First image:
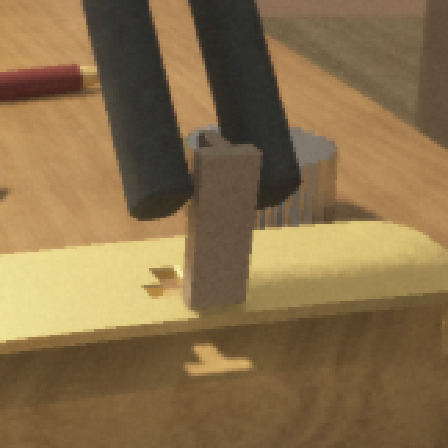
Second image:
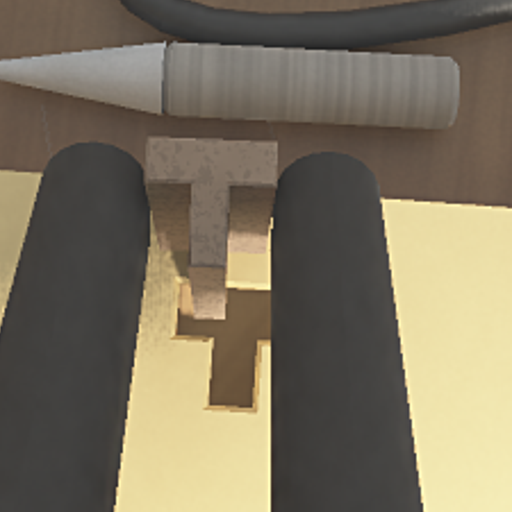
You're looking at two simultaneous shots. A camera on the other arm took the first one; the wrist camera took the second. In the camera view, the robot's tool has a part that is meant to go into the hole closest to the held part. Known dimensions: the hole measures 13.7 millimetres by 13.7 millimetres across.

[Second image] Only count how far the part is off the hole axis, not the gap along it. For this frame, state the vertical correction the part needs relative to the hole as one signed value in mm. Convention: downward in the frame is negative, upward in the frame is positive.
-9.1 mm

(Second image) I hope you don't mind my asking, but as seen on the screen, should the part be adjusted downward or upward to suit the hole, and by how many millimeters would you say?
Downward, 9.1 mm

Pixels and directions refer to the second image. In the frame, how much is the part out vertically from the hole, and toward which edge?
9.1 mm, toward the top edge

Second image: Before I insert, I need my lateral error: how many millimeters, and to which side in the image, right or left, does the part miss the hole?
2.6 mm, left

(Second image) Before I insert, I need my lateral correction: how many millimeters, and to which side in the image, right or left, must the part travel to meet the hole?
2.6 mm, right

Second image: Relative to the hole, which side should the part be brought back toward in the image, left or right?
Right

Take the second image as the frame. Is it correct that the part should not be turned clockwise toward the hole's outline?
No

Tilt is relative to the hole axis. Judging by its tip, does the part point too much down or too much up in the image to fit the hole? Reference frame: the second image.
down

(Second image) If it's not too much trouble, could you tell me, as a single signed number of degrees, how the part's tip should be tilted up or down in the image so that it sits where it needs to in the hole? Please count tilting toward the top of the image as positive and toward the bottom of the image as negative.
+6°
